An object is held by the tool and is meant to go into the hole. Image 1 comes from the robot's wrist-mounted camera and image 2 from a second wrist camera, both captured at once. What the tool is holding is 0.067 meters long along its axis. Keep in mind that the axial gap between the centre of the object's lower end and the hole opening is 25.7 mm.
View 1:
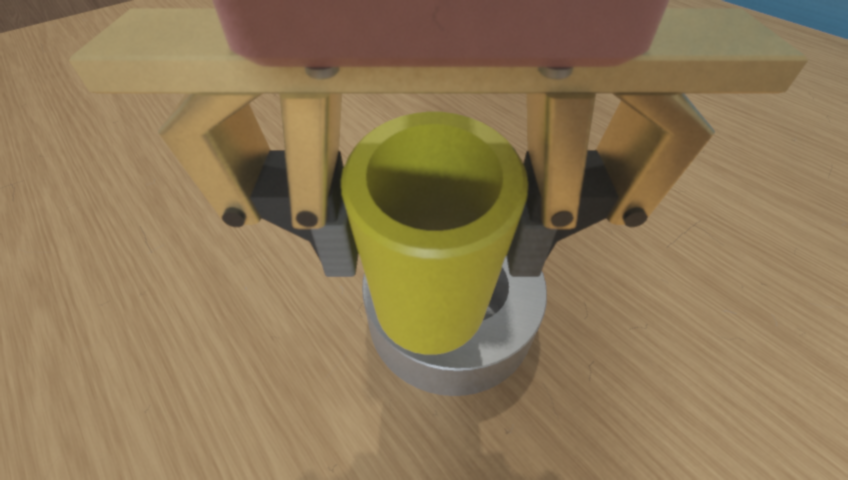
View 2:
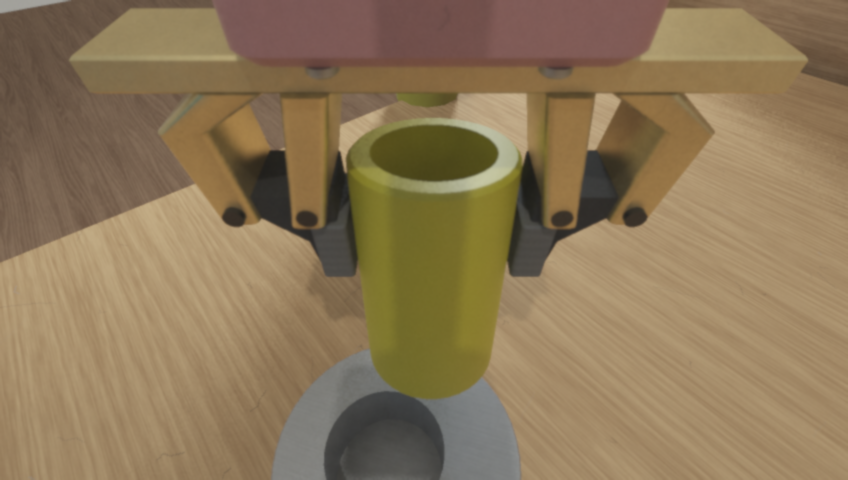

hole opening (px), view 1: x=463, y=282
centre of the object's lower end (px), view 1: x=430, y=299
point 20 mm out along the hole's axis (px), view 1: x=467, y=254
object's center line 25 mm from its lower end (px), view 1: x=431, y=266
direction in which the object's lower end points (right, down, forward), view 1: [0.00, 0.51, 0.86]
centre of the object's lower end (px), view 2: x=430, y=343
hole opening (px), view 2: x=384, y=450
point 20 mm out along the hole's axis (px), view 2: x=379, y=428
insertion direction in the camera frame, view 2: [0.00, 0.69, 0.73]
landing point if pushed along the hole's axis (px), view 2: x=429, y=379
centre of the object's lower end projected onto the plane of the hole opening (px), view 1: x=429, y=333
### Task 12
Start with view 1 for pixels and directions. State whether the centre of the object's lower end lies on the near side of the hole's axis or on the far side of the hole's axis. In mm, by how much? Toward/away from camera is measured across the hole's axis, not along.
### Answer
25.3 mm to the near side
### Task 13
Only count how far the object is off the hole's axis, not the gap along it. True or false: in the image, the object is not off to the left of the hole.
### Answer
False
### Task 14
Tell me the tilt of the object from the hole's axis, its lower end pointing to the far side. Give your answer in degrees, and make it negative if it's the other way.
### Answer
9
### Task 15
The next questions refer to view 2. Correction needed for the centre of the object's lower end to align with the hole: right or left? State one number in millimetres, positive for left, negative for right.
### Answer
17.1
